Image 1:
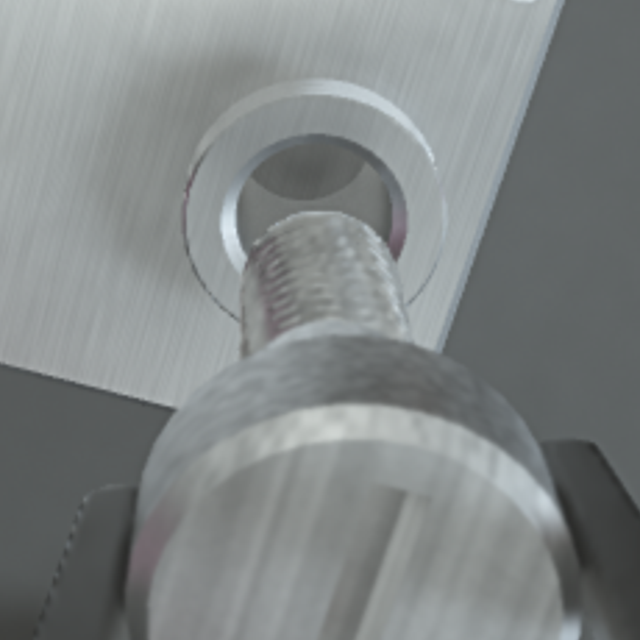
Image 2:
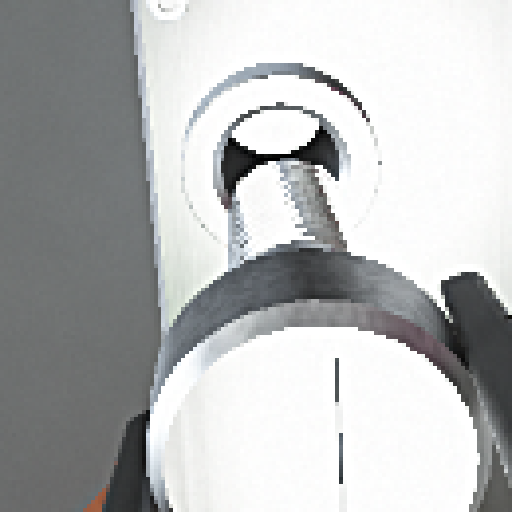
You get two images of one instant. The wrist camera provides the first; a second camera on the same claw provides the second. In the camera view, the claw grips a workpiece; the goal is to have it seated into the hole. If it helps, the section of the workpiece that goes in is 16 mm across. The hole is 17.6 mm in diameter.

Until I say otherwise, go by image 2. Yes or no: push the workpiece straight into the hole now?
Yes. It's lined up and straight, so push it straight in.
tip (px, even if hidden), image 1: (319,281)
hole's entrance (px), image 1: (314,223)
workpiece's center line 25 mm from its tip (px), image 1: (330,390)
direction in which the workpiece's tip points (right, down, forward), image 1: [0.03, -0.31, 0.95]
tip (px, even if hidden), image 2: (287,213)
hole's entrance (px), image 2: (280,170)
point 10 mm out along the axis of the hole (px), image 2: (283,195)
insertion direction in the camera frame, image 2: [0.02, -0.30, 0.95]
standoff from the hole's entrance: 17 mm
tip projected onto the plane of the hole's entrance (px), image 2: (281,169)
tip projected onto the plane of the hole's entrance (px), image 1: (312,223)
